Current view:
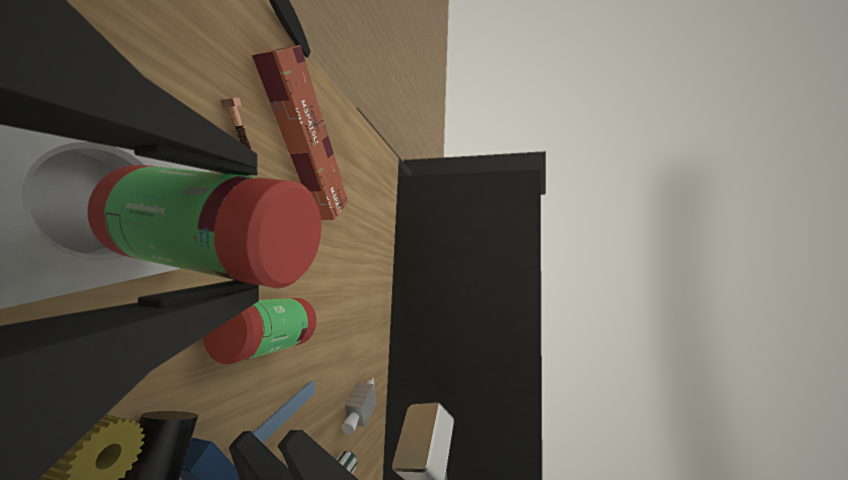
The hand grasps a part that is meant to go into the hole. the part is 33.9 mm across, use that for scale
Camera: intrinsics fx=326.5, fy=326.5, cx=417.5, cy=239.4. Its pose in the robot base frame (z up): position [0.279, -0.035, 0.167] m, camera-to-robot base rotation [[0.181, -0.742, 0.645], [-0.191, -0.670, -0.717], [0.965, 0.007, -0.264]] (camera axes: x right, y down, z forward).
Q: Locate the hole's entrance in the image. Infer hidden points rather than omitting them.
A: (105, 202)
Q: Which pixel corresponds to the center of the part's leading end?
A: (141, 211)
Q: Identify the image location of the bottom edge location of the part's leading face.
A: (142, 250)
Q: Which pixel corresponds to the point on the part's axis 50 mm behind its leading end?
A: (252, 229)
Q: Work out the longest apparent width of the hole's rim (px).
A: 129 px
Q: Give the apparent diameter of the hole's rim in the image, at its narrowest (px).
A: 104 px
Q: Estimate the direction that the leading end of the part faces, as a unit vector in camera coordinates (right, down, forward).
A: [-0.95, -0.14, 0.27]
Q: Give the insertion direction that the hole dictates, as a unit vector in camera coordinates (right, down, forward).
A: [-0.96, -0.01, 0.26]
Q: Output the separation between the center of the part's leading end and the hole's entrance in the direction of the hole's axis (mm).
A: 10.1 mm
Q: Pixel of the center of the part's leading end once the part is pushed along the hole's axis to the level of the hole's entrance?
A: (121, 211)
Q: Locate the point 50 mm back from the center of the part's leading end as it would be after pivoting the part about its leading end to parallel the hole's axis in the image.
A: (254, 208)
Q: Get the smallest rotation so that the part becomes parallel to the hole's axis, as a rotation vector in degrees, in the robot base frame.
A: [-5, 6, 0]
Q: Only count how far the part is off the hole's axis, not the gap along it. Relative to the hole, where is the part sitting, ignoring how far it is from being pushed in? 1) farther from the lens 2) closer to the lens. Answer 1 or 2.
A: 1
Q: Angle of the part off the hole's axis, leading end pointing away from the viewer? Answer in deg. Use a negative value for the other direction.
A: +1
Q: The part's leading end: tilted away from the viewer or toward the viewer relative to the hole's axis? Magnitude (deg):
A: away, 1 degree
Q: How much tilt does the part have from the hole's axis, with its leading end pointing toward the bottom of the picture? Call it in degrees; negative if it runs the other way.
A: -8
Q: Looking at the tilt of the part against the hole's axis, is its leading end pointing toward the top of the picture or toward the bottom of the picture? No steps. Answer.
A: up
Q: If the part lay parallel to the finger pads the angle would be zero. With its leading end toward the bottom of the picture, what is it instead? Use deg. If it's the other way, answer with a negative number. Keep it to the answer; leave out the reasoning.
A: -8
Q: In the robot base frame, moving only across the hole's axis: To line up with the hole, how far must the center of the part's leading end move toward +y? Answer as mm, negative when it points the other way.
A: +5.7
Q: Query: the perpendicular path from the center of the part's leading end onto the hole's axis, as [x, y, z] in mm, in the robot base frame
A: [-1.2, 5.7, 0.0]
